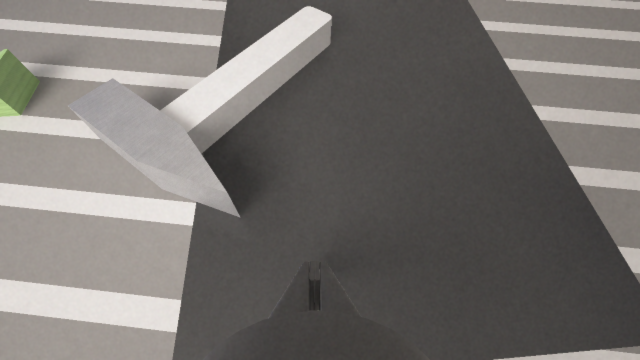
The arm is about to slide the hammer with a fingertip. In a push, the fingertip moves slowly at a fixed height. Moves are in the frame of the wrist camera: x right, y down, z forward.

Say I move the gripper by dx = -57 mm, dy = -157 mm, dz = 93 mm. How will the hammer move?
It slides, and turns counterclockwise by about 25° (seen from above).
